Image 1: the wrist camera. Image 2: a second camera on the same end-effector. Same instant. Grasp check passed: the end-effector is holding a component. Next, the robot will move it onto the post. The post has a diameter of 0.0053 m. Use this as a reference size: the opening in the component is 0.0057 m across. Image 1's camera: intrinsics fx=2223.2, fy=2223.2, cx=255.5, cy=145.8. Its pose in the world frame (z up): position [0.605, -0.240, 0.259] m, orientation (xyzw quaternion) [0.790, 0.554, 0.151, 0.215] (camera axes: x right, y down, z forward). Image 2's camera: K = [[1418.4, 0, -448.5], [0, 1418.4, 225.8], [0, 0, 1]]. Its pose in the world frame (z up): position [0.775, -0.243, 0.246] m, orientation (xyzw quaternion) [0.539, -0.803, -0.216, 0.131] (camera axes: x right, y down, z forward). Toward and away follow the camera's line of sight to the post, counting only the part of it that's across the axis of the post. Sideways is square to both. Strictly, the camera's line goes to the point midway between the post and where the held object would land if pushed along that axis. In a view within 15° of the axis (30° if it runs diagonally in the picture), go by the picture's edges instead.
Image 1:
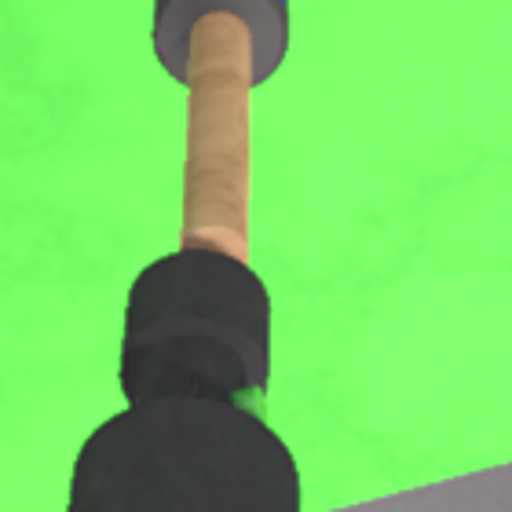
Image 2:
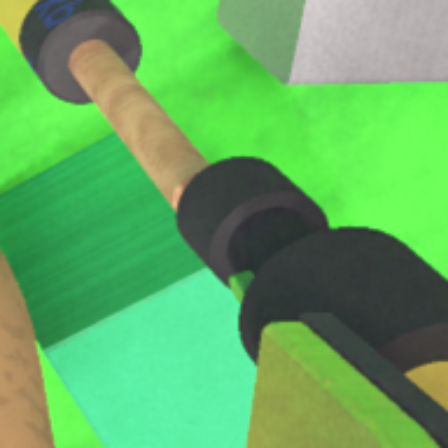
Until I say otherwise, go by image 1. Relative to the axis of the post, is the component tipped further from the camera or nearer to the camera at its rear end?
Further
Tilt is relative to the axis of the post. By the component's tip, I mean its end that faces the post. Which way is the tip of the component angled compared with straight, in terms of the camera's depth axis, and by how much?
Toward the camera, 3°
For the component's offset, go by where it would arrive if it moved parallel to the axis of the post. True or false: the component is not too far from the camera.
False
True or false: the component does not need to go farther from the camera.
True
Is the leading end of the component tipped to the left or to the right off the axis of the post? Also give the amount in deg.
Right, 1°
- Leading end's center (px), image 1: [198, 305]
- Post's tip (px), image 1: [213, 255]
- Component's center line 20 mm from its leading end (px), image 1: [185, 490]
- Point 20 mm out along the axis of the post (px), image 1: [209, 420]
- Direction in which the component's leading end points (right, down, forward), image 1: [0.02, -0.55, 0.84]
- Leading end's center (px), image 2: [230, 205]
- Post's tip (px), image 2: [199, 195]
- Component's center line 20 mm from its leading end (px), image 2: [333, 309]
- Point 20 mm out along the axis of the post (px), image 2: [285, 303]
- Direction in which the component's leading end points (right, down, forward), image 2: [0.00, -0.45, 0.89]
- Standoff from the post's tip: 4.5 mm
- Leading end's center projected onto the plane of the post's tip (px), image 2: [212, 183]
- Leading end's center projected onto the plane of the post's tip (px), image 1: [200, 270]
